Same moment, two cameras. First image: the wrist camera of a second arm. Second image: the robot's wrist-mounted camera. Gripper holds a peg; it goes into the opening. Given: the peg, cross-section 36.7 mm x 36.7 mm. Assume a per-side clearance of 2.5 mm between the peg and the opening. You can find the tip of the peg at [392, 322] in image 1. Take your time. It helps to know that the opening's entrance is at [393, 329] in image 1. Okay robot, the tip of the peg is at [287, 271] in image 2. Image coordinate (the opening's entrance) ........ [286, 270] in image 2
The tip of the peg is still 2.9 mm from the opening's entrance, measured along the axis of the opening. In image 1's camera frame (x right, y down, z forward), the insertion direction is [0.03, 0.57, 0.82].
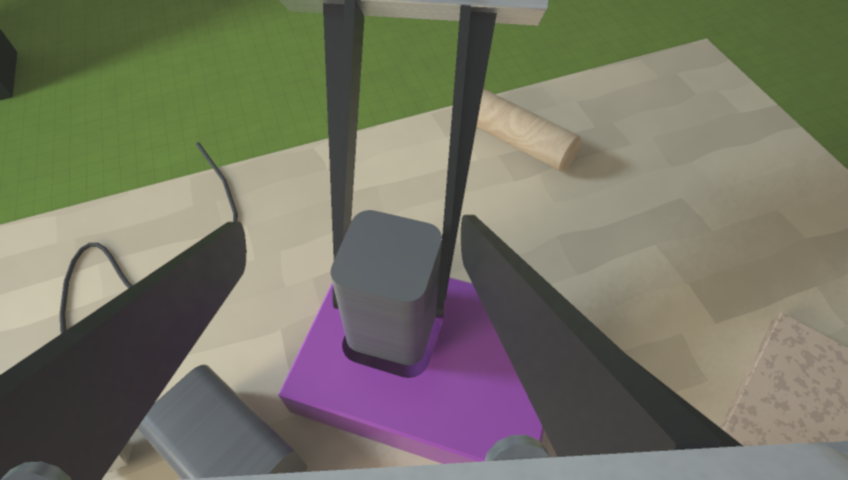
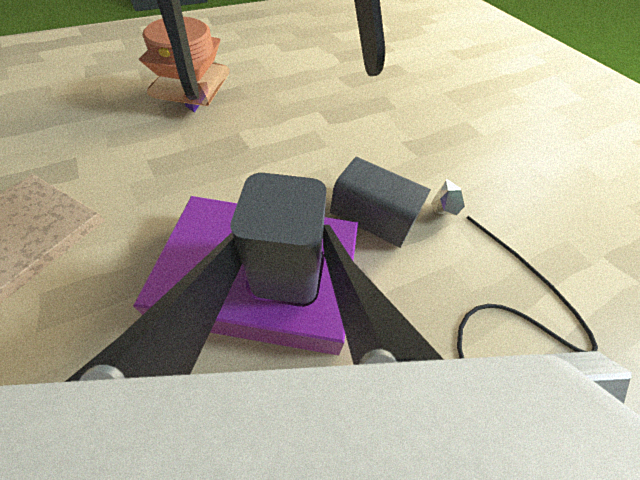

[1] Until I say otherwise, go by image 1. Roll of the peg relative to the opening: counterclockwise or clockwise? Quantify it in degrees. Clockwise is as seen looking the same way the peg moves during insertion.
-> counterclockwise, 2°
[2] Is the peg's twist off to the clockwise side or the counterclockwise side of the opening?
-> counterclockwise
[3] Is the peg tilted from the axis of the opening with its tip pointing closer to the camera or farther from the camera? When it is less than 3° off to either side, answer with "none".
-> none
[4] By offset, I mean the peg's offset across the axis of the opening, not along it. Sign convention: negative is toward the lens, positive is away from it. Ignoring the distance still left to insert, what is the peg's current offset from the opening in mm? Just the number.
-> 2
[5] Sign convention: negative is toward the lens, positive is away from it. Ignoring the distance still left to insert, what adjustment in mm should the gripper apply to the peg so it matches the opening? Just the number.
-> -2
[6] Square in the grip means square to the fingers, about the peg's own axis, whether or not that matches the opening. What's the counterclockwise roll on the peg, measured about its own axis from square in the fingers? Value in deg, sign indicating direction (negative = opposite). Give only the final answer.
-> -10
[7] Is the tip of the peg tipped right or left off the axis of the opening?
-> left
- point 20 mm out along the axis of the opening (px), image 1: [390, 309]
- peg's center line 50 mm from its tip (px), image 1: [388, 264]
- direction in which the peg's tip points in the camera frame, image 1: [0.00, 0.57, 0.82]
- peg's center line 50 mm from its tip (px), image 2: [281, 217]
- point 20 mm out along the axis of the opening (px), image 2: [285, 252]
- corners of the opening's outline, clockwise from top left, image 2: [260, 236], [326, 246], [315, 309], [241, 296]
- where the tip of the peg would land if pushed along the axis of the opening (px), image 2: [287, 273]
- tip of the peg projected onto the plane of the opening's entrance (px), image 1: [393, 325]
